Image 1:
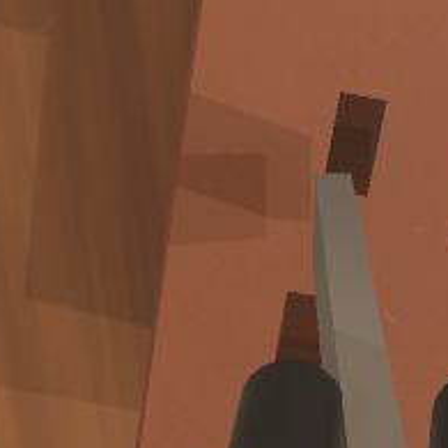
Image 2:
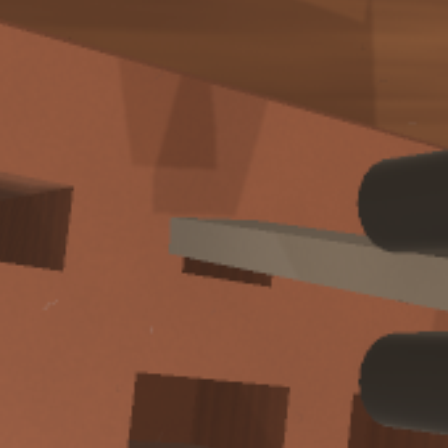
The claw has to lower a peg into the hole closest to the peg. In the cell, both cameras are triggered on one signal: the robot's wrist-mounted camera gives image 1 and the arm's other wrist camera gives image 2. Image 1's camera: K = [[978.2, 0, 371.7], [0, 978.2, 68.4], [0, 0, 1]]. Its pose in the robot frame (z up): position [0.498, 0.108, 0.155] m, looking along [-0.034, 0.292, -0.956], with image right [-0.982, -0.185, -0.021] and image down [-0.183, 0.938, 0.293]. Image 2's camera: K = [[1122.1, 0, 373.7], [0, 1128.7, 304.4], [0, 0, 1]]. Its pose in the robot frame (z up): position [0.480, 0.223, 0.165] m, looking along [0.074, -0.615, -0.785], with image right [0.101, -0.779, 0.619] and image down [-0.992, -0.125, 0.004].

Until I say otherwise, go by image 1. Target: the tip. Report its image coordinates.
[331, 215]

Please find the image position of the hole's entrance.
[354, 145]

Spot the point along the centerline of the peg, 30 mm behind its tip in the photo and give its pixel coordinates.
[352, 370]

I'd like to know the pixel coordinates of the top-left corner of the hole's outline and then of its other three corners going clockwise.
[340, 91], [387, 100], [367, 197], [322, 188]

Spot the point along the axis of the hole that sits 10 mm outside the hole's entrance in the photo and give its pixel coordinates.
[350, 178]

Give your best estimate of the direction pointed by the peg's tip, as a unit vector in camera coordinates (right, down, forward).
[-0.10, -0.31, 0.94]

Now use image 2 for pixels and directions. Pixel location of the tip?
[212, 236]

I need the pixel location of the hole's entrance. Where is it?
[230, 257]

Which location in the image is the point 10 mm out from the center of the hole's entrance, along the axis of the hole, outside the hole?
[274, 254]

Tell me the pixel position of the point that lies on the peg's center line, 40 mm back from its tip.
[435, 273]

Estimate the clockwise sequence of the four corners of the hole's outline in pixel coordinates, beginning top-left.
[187, 225], [275, 242], [271, 287], [182, 272]

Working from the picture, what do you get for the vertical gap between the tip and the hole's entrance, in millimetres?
6.6 mm

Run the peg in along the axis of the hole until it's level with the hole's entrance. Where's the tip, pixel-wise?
[184, 238]

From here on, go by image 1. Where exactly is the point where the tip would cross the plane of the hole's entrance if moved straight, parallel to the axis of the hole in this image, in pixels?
[334, 192]

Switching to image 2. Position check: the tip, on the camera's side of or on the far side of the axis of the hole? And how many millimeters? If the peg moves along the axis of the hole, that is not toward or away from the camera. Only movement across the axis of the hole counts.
camera's side, 6.2 mm

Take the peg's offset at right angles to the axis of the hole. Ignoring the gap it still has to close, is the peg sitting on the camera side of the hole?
Yes

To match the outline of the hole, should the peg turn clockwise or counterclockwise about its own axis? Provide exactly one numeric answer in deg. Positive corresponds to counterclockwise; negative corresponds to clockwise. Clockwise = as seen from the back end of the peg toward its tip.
-8

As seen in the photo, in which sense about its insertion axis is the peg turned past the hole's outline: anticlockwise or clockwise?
anticlockwise

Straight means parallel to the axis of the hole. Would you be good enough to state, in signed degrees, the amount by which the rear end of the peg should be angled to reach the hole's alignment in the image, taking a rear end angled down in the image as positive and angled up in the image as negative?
-7°

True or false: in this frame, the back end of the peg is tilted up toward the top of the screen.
False

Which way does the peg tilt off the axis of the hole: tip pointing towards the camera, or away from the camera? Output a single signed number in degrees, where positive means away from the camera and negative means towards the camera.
+2

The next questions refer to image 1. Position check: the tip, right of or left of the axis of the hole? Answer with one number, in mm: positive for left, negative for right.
+1.7

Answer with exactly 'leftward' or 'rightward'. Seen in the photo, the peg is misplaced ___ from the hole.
leftward
